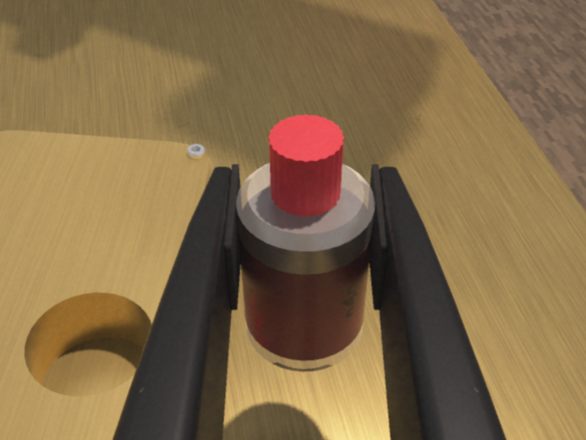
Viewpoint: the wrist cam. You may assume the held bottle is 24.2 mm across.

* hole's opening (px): (89, 341)
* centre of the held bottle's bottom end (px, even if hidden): (304, 327)
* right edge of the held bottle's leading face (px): (351, 322)
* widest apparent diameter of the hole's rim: 131 px
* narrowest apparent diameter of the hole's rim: 100 px
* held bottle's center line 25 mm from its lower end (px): (305, 246)
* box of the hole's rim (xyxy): [24, 292, 153, 396]
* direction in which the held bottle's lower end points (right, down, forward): [0.00, 0.72, 0.69]
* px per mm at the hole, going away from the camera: 4.0
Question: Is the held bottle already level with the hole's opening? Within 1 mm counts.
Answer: yes
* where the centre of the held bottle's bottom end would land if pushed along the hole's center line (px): (304, 330)
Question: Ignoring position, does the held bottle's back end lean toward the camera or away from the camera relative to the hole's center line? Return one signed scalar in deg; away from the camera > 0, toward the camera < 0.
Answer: 1
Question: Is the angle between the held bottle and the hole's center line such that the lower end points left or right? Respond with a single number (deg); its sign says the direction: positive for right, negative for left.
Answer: 3
